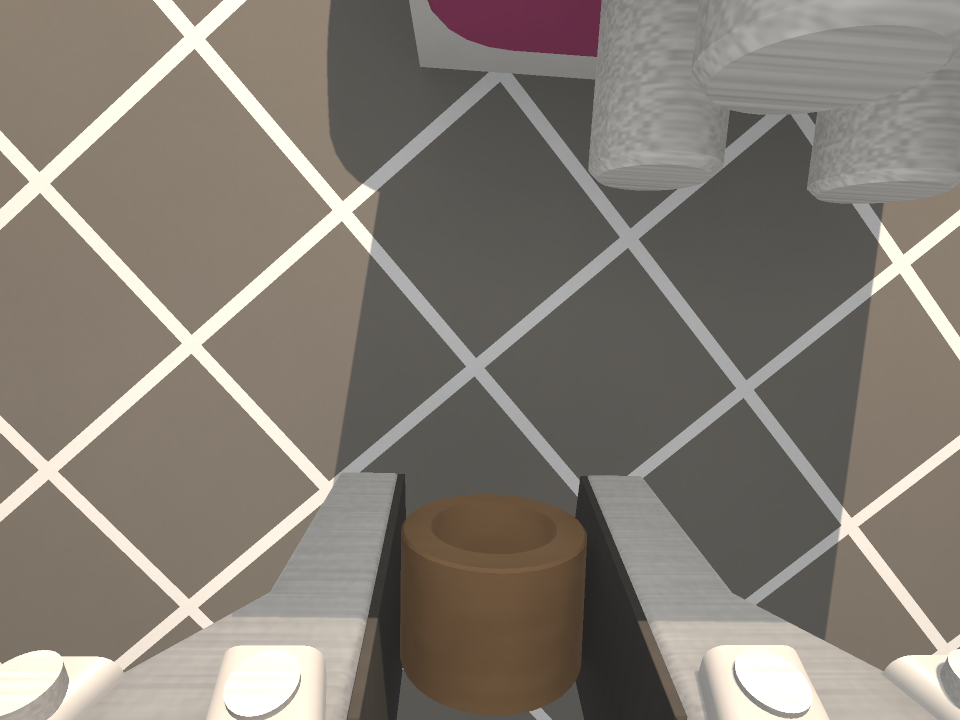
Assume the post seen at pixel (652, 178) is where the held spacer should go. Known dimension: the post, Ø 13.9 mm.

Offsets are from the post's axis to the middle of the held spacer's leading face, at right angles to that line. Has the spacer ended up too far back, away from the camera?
No

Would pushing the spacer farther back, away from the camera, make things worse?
No

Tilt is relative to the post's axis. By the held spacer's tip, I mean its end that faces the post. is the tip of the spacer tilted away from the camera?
yes

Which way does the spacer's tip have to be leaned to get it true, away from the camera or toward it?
Toward

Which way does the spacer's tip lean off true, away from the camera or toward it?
Away

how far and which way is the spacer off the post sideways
14.5 mm left

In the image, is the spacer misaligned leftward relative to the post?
Yes

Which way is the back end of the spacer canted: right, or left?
It's canted right.

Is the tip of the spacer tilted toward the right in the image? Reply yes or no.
no
